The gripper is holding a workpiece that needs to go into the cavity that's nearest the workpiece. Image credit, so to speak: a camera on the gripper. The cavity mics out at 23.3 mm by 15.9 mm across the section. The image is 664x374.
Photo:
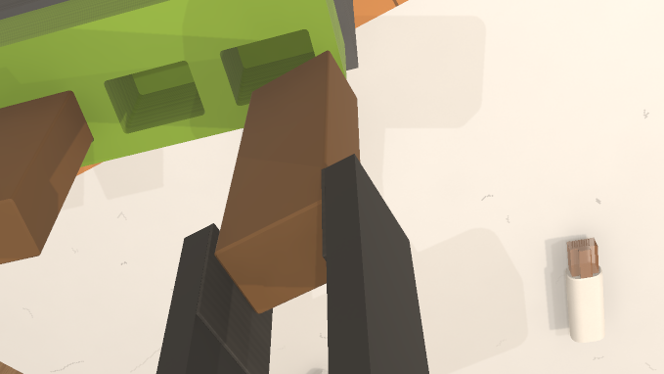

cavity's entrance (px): (271, 68)
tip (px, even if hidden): (304, 95)
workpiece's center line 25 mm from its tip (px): (300, 135)
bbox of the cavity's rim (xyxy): [218, 28, 323, 106]
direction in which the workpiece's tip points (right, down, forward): [0.08, -0.50, 0.86]
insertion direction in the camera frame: [0.06, -0.55, 0.83]
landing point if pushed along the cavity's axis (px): (304, 88)
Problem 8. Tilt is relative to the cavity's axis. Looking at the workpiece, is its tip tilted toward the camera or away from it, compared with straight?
away
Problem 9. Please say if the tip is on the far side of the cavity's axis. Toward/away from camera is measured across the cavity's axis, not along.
yes
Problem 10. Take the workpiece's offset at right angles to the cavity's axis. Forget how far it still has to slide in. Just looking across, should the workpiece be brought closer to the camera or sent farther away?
closer
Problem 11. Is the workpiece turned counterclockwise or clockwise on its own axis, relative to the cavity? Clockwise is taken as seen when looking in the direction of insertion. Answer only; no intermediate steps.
counterclockwise
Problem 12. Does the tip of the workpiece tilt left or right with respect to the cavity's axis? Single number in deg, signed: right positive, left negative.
1
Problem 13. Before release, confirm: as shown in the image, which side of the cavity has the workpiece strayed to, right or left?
Right
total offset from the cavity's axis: 10 mm
